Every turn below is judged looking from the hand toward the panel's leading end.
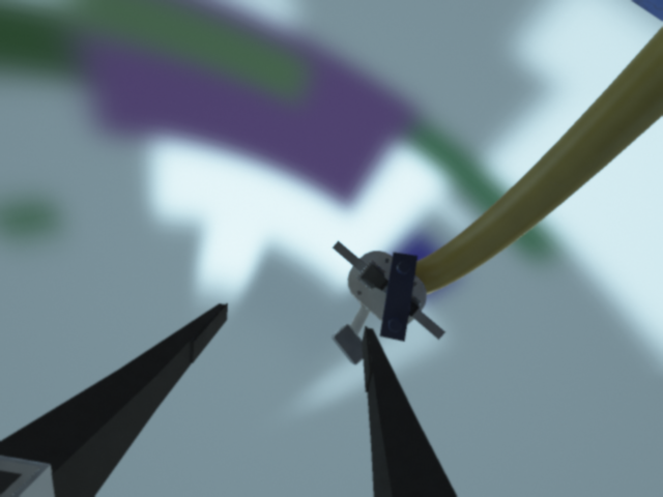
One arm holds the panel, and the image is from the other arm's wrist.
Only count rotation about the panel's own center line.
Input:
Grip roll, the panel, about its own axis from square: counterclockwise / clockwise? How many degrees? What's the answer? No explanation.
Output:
Clockwise, 31°

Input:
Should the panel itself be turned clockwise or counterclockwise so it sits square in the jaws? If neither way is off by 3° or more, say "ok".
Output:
Counterclockwise
